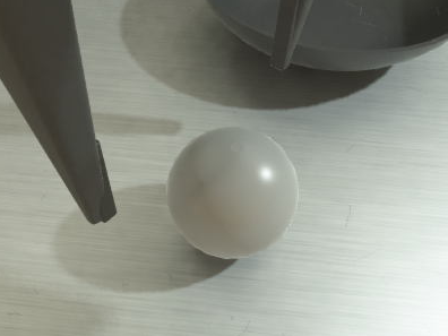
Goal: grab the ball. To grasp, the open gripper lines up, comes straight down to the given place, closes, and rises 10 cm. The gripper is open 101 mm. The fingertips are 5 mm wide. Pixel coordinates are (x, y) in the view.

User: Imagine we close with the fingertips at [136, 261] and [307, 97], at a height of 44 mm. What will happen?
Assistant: It slips out of the fingers as they lift.
